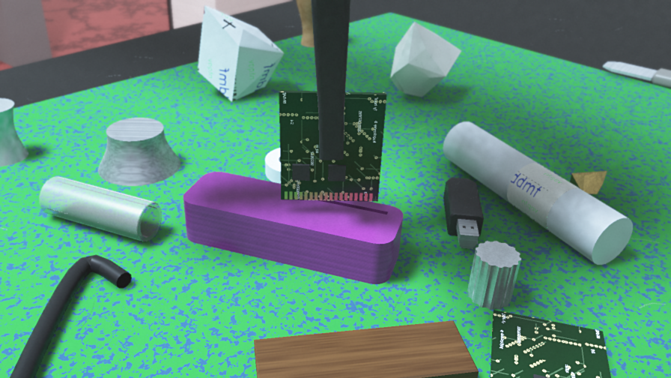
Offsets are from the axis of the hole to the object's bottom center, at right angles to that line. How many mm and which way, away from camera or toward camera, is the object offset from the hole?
7.8 mm toward the camera.
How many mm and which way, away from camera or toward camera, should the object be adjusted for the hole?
7.8 mm away from the camera.
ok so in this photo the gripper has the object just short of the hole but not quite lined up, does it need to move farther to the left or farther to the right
farther to the right
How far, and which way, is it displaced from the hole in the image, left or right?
5.0 mm left
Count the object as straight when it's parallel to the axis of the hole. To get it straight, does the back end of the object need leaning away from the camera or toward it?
Away from the camera
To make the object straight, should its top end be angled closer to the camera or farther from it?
It should be angled farther from the camera.
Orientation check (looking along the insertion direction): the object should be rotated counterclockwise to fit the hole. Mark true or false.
False
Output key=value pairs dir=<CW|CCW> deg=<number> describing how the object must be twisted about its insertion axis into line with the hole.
dir=CW deg=18.1
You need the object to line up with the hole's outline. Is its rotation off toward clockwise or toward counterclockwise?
It's off toward counterclockwise.
